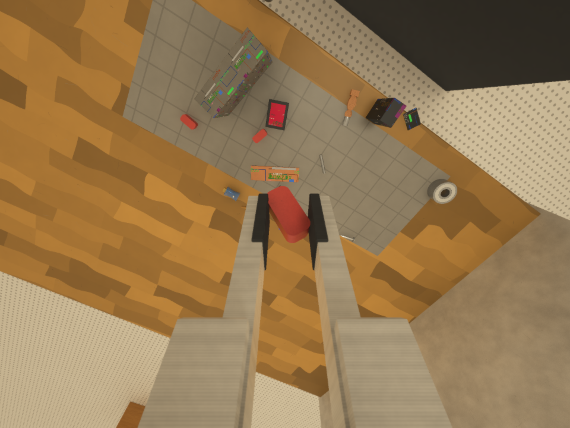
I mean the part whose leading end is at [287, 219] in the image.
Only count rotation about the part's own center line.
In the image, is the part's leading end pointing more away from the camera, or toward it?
Away
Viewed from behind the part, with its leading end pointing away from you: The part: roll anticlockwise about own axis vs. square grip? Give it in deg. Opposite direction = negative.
29
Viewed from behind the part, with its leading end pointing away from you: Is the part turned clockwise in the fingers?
No
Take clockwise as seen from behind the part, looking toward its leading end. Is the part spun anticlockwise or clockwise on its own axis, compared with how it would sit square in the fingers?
Anticlockwise
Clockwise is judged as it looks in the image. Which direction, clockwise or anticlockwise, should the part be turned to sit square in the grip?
Clockwise
